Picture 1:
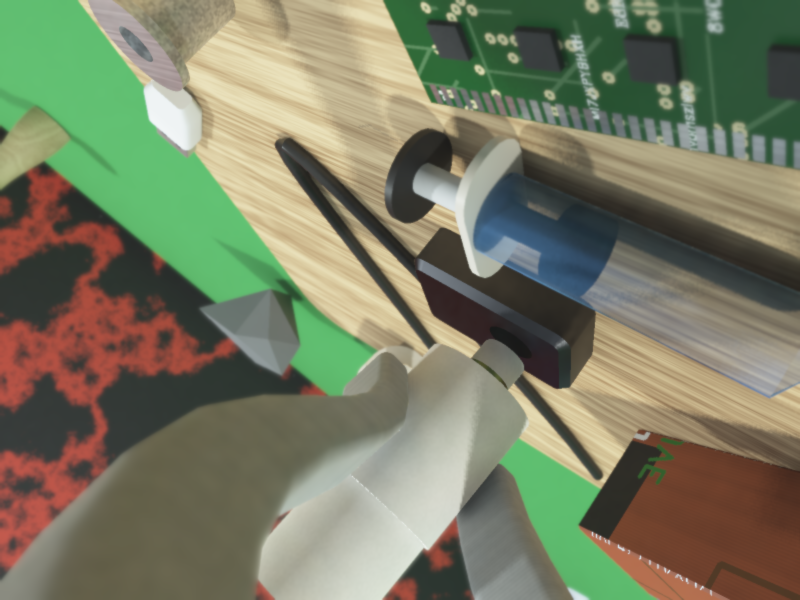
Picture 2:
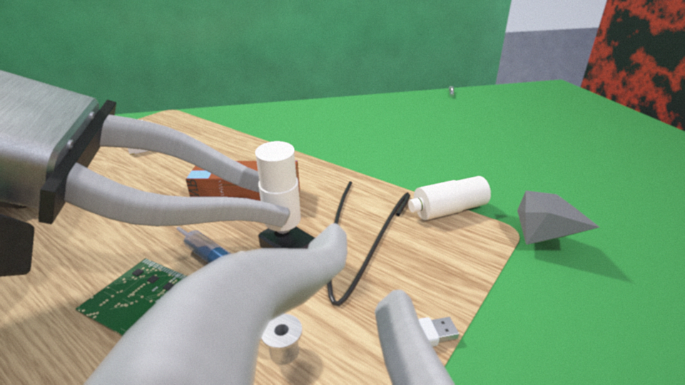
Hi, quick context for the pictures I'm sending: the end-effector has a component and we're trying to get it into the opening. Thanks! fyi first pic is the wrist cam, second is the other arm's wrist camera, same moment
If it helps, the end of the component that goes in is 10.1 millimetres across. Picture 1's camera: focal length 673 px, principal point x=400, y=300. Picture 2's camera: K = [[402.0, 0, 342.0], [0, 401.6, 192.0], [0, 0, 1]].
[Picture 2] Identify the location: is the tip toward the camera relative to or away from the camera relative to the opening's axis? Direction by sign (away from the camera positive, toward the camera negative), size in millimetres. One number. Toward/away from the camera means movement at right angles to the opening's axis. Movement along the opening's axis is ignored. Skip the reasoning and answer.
1
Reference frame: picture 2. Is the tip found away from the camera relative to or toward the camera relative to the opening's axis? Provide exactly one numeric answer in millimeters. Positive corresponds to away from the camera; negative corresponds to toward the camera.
1
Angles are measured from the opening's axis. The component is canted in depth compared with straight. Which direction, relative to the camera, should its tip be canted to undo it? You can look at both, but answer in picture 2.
Toward the camera
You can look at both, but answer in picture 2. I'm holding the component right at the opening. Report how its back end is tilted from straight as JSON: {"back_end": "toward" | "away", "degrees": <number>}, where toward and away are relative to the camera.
{"back_end": "toward", "degrees": 4}
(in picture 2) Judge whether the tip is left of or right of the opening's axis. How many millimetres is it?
right, 2 mm
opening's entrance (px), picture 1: x=510, y=342
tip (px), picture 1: x=505, y=354
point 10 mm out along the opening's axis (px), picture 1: x=483, y=380
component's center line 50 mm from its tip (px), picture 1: x=343, y=545
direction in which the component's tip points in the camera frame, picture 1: [0.66, -0.70, 0.28]
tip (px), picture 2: x=283, y=228
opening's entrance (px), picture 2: x=281, y=232
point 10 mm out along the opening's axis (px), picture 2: x=280, y=221
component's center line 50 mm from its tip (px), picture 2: x=276, y=169
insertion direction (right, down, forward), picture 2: [0.01, 0.85, 0.53]
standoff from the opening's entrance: 2 mm
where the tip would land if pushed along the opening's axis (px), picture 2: x=283, y=231
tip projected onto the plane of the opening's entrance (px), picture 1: x=511, y=346
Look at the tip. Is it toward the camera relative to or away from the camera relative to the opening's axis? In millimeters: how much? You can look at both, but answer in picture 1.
away, 2 mm
